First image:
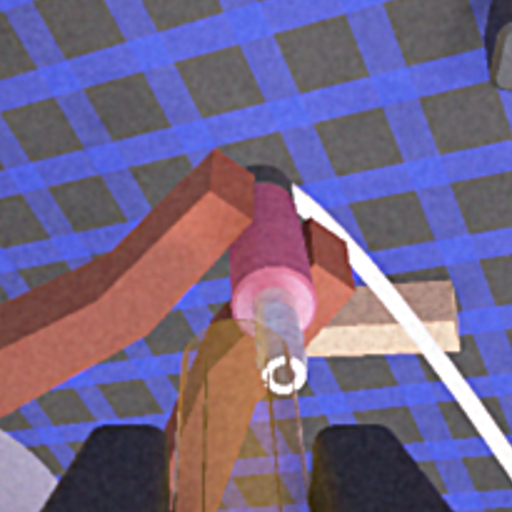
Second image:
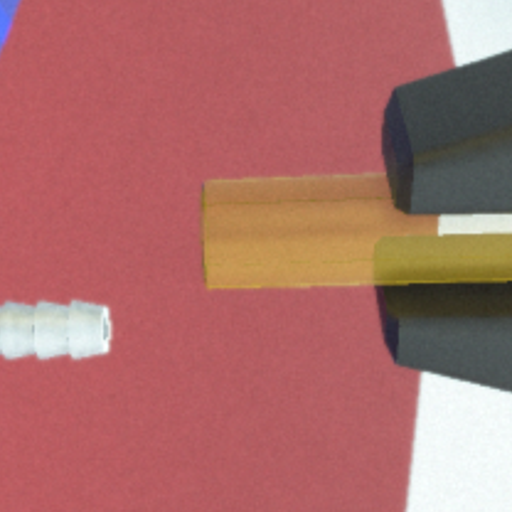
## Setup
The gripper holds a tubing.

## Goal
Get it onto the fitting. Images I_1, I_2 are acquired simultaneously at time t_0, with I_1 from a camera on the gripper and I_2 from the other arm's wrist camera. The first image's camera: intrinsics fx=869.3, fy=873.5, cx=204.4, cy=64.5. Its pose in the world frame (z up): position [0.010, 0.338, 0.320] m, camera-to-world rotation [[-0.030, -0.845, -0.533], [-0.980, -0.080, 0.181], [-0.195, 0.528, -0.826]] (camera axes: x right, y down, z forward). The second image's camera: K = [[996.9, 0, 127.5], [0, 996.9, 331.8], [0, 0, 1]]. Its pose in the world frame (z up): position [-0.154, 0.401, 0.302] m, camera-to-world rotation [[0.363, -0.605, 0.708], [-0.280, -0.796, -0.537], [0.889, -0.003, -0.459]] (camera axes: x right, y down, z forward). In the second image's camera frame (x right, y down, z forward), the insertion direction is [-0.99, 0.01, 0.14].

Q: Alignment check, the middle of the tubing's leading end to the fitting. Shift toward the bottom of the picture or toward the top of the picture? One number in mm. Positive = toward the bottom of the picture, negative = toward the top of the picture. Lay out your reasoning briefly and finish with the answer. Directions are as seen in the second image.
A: Leading end at (204, 234), fitting at (105, 329)
Gap along the axis ≈ 10.6 mm
Pushed straight on, it lands at (109, 237)
Its miss has a component of 92.4 px toward the top of the picture
Scale that way ≈ 9.09 px/mm
Offset = 92.4 / 9.09 = 10.2 mm
Answer: 10.2

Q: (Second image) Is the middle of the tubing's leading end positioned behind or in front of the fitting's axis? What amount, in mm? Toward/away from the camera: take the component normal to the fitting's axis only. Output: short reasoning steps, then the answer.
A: The second image: leading end at (204, 234), fitting at (105, 329)
The first image: leading end at (236, 365), fitting at (284, 375)
Let g be the gap along the axis, d the offset away from the second image's camera, and s the offset downward in the second image
s ≈ -10.2 mm
In the second image it looks 11.0 mm out along the axis: 0.99 g + 0.16 d + 0.01 s = 11.0
In the first image it looks -1.5 mm out along the axis: 0.6 g - 0.59 d + 0.54 s = -1.5
Solving: g = 10.6 mm, d = 4.0 mm
Answer: 4.0 mm behind

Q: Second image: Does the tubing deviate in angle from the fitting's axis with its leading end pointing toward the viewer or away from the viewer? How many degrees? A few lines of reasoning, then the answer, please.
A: Leading end at (204, 234)
30 mm back along its center line: (487, 225)
If it were straight, that would be at (487, 228)
The difference has a component of 0.5 px toward the viewer
At about 2.12 px/mm, that's 0.5 / 2.12 = 0.2 mm
Its rear end leans asin(0.2 / 30) = 0° that way
Answer: 0°

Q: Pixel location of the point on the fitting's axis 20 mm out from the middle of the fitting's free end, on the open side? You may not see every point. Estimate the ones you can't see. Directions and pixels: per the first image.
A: (301, 502)

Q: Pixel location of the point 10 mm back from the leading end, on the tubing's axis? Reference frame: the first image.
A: (239, 430)

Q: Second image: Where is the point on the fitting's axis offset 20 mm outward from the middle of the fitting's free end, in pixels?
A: (292, 327)

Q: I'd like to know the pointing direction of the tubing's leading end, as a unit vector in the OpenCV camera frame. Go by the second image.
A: [-0.99, 0.02, 0.15]

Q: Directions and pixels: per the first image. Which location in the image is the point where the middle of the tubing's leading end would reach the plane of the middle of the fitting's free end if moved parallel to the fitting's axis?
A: (233, 310)

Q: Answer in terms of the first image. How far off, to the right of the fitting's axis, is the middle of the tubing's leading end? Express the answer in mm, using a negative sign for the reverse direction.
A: -5.2

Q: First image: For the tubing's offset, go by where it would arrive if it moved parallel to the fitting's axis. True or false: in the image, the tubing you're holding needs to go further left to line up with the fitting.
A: False

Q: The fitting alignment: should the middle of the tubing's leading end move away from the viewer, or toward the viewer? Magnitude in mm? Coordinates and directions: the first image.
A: 9.6 mm away

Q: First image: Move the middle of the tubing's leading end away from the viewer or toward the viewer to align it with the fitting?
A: away
